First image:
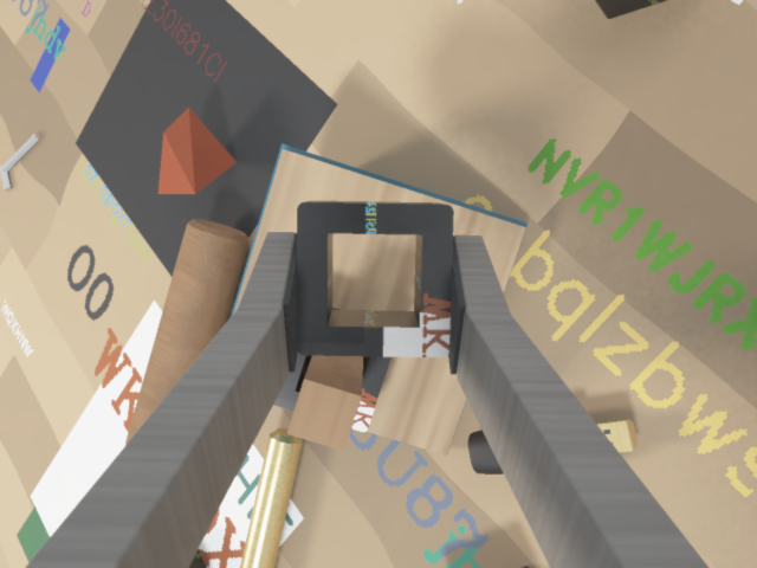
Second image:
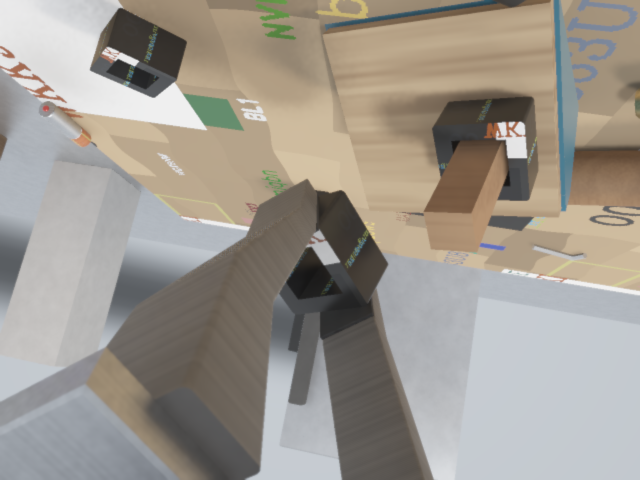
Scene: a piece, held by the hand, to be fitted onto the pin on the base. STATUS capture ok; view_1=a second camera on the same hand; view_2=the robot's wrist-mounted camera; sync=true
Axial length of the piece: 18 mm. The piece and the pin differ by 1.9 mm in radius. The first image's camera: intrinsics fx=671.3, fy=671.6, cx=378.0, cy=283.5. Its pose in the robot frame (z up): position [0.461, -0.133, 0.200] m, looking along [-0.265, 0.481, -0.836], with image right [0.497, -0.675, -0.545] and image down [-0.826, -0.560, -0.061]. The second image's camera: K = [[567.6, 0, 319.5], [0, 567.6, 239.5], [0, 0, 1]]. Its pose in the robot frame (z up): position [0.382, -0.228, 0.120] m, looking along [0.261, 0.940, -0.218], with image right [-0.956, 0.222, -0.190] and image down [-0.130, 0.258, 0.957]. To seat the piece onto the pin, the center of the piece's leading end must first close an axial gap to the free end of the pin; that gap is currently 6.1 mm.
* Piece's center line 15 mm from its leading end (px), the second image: x=308, y=268
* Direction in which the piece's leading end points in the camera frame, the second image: [0.42, -0.61, 0.67]
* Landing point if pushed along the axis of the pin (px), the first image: x=373, y=266
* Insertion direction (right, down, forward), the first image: [-0.01, -0.14, 0.99]
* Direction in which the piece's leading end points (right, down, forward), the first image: [-0.01, -0.14, 0.99]
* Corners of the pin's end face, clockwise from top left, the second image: x=423, y=211, x=471, y=213, x=477, y=252, x=430, y=249
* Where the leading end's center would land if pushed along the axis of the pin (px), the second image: x=337, y=225
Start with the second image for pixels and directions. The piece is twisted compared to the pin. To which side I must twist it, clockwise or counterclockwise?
Clockwise
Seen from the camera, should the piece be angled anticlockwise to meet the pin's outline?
No
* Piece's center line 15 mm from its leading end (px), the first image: x=374, y=279
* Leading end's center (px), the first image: x=373, y=269
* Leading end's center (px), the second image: x=329, y=236
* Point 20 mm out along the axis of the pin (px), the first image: x=317, y=448
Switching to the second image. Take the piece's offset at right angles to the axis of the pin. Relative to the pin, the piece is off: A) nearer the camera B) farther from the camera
B
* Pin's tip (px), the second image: x=450, y=232
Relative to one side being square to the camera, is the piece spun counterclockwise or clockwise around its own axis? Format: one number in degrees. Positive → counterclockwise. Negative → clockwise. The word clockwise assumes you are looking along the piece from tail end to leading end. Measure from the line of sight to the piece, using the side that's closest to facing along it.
-32.4
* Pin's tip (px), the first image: x=324, y=415
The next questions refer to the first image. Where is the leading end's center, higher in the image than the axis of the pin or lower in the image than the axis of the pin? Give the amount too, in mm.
Higher, 34.4 mm
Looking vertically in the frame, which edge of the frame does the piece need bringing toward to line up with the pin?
The bottom edge
